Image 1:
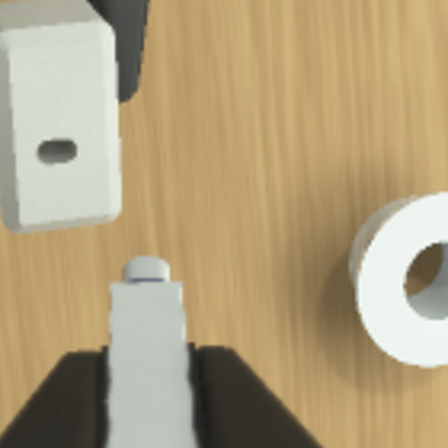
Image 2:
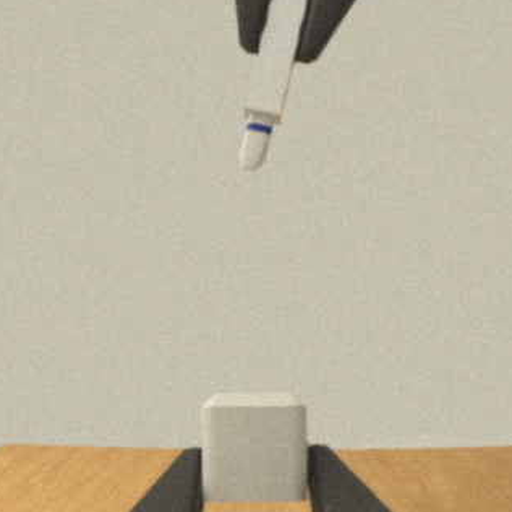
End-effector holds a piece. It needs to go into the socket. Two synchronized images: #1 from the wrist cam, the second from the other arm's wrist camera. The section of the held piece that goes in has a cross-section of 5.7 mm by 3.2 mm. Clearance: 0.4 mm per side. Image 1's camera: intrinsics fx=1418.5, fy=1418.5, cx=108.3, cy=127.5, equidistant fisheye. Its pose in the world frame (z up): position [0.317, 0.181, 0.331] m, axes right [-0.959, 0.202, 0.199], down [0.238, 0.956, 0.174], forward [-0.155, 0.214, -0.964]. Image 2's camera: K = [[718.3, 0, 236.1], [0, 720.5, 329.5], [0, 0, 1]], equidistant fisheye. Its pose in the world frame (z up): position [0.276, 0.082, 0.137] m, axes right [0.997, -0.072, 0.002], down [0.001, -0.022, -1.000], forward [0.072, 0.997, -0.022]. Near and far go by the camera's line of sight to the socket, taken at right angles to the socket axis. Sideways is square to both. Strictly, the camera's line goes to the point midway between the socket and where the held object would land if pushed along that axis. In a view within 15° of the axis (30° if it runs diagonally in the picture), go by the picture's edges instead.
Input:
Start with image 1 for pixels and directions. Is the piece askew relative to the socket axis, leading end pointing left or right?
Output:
Right
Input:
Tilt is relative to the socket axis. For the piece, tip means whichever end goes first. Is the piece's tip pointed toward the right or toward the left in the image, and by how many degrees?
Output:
Toward the right, 12°
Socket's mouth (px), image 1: (57, 151)
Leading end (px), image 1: (145, 262)
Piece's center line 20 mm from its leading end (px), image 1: (148, 337)
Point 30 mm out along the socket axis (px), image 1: (100, 224)
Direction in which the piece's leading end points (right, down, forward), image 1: [0.01, -0.32, 0.95]
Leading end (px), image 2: (249, 168)
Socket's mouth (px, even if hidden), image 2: (260, 395)
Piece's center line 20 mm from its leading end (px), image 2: (269, 87)
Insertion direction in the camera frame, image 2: [0.01, 0.99, -0.12]
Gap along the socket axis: 48 mm
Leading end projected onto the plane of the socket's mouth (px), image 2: (252, 395)
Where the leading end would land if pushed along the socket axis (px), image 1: (66, 137)
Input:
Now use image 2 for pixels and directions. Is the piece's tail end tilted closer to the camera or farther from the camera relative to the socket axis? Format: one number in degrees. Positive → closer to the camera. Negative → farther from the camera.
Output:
1
